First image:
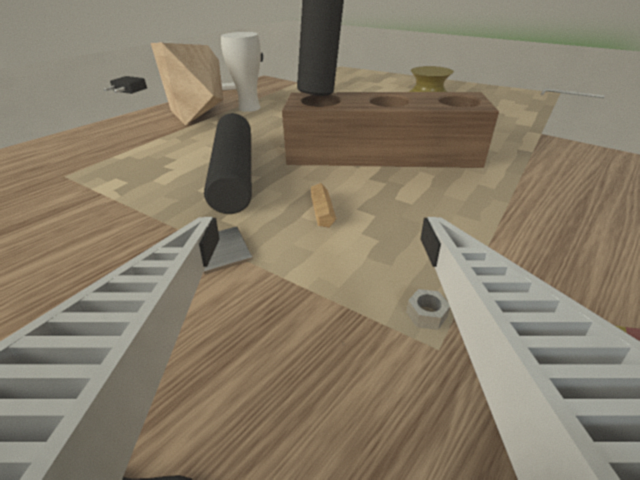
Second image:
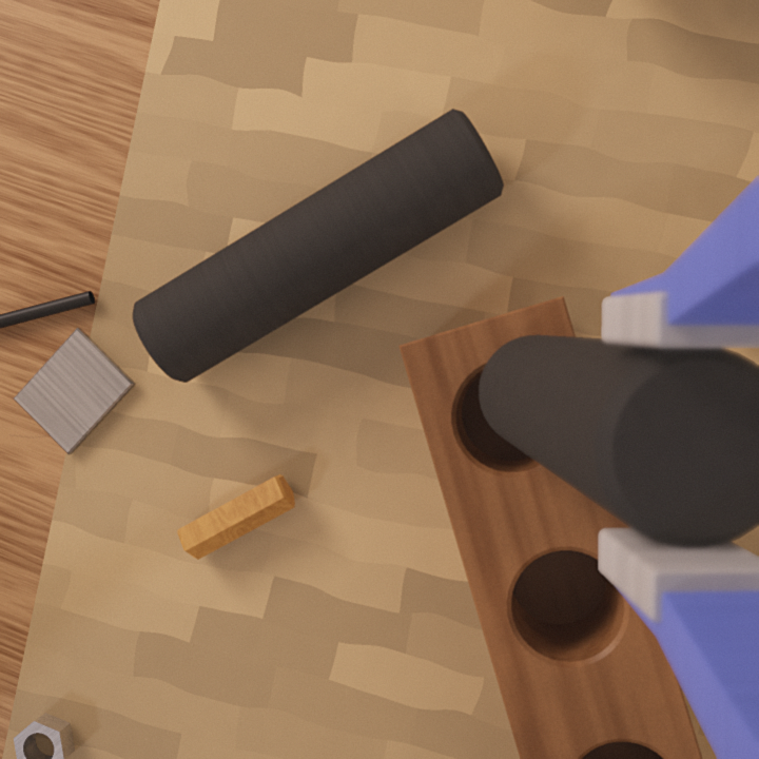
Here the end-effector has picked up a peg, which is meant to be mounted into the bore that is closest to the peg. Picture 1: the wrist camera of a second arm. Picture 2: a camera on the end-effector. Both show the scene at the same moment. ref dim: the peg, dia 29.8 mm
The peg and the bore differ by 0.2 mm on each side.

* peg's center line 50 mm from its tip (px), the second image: (581,407)
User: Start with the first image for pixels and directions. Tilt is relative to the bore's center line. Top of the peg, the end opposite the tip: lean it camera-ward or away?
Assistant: Camera-ward
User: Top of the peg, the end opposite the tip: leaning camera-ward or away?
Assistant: Away
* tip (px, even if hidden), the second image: (533,390)
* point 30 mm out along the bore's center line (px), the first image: (320,58)
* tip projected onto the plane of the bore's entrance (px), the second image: (532,390)
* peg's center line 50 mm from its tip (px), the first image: (321,19)
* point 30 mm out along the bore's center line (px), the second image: (512,421)
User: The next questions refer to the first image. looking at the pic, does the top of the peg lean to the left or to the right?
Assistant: right
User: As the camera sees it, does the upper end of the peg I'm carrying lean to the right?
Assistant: Yes
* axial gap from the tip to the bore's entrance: 3.9 mm
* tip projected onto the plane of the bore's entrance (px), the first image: (315,97)
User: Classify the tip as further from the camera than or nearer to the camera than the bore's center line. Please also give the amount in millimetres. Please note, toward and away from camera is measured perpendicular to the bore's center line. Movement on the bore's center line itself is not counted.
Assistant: further, 8.0 mm
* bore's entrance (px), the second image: (511,417)
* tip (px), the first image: (315,92)
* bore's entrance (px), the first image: (321,100)
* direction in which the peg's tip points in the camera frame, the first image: [-0.10, 0.86, 0.49]
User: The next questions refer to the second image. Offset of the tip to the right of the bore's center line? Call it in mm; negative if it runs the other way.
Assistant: +5.8
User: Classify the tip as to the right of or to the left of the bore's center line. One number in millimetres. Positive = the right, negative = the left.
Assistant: +5.8
